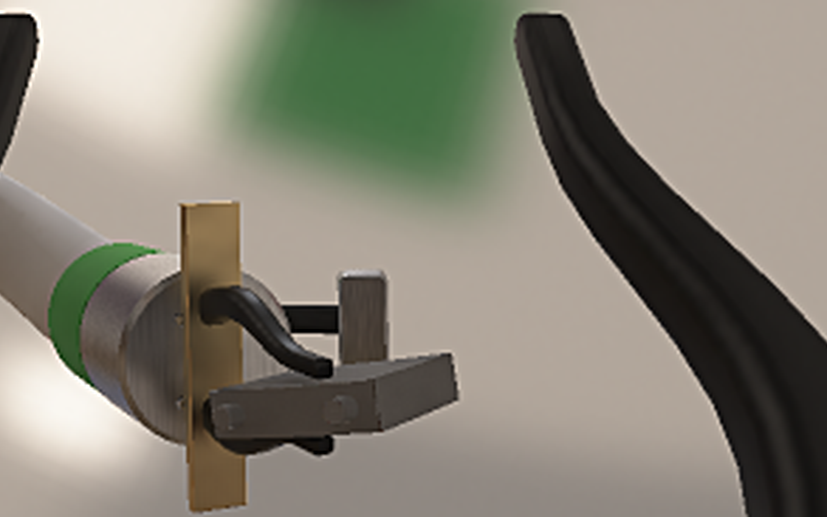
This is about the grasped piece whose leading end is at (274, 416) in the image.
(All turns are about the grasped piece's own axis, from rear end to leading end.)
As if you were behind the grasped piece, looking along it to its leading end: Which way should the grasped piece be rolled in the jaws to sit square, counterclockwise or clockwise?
Counterclockwise
